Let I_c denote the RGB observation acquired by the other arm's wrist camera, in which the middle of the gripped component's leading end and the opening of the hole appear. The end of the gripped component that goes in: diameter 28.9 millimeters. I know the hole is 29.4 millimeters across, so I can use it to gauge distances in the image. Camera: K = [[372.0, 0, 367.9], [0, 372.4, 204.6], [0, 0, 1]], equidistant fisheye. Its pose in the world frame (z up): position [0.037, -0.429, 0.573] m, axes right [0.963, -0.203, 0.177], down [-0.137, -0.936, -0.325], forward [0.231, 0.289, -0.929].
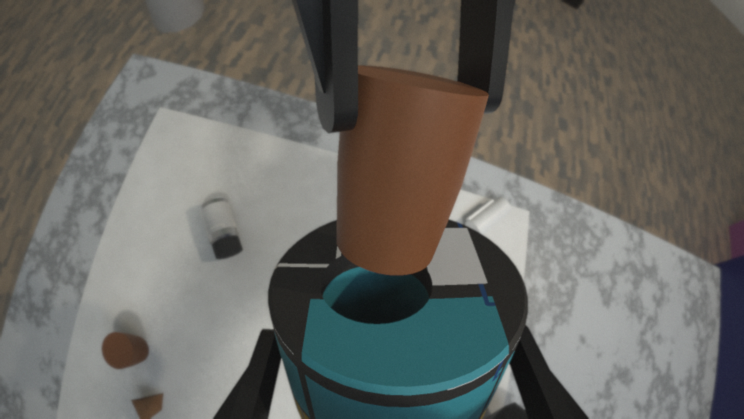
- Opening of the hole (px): (376, 281)
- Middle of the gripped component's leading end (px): (385, 245)
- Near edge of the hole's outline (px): (374, 324)
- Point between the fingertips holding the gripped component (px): (413, 118)
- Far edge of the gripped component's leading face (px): (384, 221)
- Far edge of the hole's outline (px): (377, 247)
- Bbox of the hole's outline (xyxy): [319, 248, 432, 323]
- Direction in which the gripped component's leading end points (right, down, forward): [-0.15, 0.88, 0.44]
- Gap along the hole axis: 9.5 mm
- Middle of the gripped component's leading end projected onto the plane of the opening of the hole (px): (384, 273)
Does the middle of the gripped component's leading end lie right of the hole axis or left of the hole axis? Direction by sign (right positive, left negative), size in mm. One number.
2.1
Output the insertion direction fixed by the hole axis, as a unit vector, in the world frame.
[0.00, -0.66, -0.75]
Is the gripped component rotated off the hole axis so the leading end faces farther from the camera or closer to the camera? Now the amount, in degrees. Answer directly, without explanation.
Closer, 4 deg
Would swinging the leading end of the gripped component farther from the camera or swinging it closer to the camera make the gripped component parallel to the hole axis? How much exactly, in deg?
Farther, 4 deg
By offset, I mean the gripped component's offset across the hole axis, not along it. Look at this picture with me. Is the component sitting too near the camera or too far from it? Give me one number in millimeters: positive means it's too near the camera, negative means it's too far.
-3.4 mm
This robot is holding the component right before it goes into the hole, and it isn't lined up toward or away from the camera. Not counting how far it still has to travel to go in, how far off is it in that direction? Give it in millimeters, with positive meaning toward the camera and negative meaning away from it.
-3.4 mm
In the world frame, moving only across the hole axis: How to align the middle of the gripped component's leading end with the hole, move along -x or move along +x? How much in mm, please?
-x, 3.0 mm
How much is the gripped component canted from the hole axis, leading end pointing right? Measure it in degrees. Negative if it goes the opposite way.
-8
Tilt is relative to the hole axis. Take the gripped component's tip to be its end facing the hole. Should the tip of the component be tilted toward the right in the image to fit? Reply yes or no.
yes
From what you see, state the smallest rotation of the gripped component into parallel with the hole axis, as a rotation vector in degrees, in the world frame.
[2, -7, 6]
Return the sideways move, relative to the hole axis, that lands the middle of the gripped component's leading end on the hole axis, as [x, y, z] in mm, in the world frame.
[-3.0, -1.9, 1.7]
